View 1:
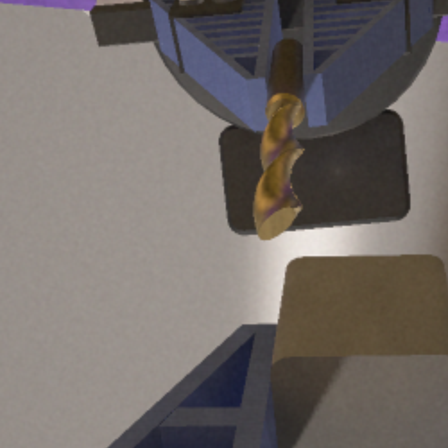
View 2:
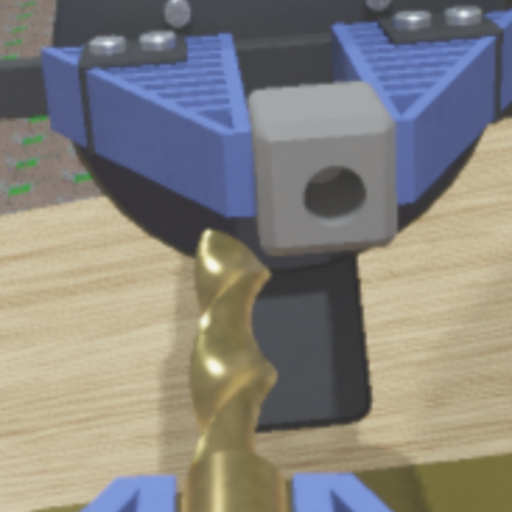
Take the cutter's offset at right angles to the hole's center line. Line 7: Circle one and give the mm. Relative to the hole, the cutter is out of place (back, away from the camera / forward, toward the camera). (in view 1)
Back, away from the camera, 5 mm
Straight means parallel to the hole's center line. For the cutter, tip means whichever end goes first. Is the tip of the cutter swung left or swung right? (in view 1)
It's swung right.
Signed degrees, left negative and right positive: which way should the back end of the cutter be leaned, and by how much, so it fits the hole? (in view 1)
+3°
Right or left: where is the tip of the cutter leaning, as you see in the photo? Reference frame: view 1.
right
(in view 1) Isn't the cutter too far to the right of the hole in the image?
No
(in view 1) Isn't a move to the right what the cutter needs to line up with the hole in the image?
Yes
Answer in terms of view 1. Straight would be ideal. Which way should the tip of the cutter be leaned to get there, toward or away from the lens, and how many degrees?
Toward the lens, 4°
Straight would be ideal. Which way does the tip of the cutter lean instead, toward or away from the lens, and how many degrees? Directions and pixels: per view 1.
Away from the lens, 4°
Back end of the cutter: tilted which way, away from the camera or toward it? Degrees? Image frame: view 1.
Toward the camera, 4°
